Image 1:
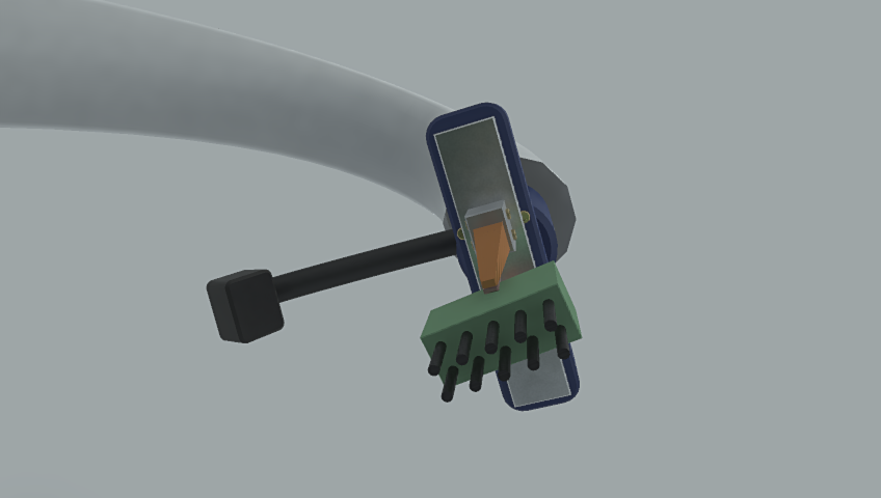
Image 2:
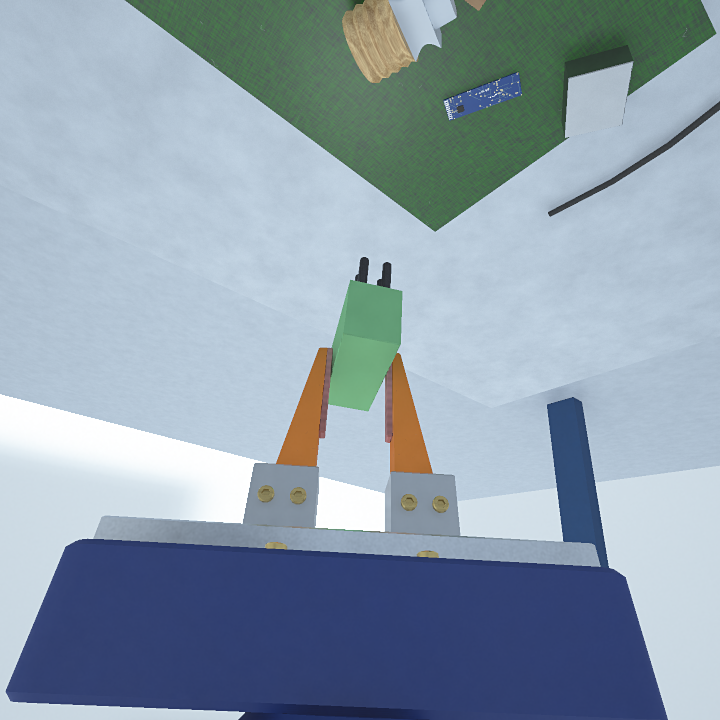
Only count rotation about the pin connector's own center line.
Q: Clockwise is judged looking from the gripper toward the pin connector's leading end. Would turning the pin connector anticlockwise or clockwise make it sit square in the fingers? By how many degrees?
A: 8.3° anticlockwise
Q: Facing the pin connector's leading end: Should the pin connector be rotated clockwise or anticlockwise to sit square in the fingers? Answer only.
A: Clockwise
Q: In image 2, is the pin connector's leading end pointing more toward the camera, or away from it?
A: Away
